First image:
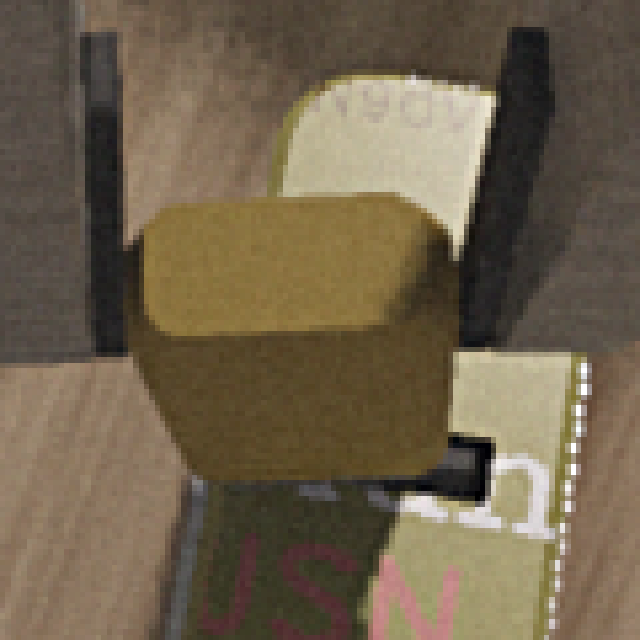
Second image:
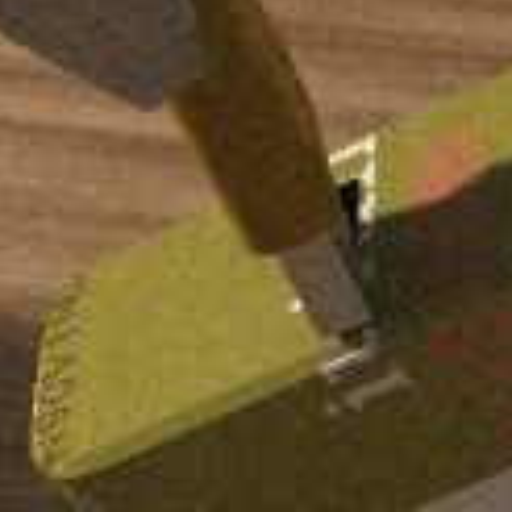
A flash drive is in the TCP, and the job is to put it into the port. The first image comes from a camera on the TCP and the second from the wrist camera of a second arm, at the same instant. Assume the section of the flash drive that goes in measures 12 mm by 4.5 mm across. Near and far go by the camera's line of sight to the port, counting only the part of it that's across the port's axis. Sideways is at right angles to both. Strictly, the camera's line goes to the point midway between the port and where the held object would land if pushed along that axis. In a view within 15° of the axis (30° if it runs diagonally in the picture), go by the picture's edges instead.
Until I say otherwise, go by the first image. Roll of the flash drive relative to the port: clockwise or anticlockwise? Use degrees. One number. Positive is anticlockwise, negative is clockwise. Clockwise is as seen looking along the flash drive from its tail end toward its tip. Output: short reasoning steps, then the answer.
Across its tip, its midline runs from (228, 455) to (412, 446)
Matched to the port, that would run from (229, 436) to (411, 464)
So it's rolled about 12° anticlockwise
Answer: 12

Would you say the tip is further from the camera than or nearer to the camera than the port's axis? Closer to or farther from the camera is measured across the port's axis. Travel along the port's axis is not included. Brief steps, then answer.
The first image: tip at (320, 450), port at (399, 457)
The second image: tip at (333, 277), port at (332, 242)
Let g be the gap along the axis, d the offset away from the first image's camera, and s the offset to the right in the first image
s ≈ -5.2 mm
In the first image it looks -0.7 mm out along the axis: 0.39 g + 0.92 d + 0.04 s = -0.7
In the second image it looks -2.0 mm out along the axis: 0.81 g + 0.29 d + 0.51 s = -2.0
Solving: g = 1.2 mm, d = -1.0 mm
Answer: nearer

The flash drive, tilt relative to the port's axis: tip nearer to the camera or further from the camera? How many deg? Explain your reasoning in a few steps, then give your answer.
If it were straight, the flash drive would be seen about 23° from end-on
It's seen about 10° from end-on
Its tail end leans 23 - 10 = 13° nearer to the camera, so its tip points further from the camera
Answer: further, 13°

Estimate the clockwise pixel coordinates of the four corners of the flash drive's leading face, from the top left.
(227, 421), (410, 412), (414, 480), (229, 489)

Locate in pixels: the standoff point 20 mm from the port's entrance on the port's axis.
(427, 328)

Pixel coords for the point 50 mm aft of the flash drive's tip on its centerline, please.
(285, 264)

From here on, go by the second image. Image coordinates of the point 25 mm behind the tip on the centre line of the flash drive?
(219, 61)

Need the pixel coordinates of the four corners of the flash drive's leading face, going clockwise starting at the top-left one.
(292, 235), (345, 213), (376, 320), (321, 343)

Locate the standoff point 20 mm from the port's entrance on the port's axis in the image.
(190, 82)

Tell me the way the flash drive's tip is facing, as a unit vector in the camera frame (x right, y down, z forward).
[0.32, 0.76, 0.57]

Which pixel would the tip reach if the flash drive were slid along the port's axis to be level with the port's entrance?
(341, 286)

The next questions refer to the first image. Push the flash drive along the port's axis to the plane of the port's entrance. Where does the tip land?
(319, 457)

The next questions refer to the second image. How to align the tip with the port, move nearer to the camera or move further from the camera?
further

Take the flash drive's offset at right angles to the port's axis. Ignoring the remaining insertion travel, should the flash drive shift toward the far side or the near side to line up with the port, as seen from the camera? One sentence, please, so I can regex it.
It should shift toward the far side.
